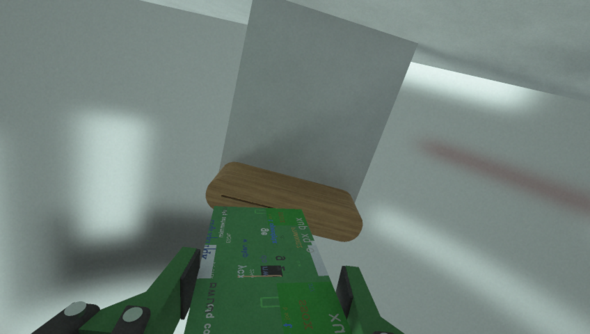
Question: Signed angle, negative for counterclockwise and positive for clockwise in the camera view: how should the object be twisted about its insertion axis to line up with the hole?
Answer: 7.8°
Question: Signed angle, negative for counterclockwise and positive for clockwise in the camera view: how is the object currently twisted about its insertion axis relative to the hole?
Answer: -7.8°
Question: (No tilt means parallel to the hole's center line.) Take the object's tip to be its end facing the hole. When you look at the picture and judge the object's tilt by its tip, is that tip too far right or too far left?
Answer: The tip is too far left.
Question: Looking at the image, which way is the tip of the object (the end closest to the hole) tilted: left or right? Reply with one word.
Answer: left
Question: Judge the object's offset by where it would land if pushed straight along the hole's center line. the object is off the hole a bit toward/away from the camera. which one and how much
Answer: toward, 7.3 mm
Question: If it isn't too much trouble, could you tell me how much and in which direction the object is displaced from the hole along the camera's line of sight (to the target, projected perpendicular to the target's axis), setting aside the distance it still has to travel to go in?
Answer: 7.3 mm toward the camera
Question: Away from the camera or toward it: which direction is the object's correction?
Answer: Away from the camera.
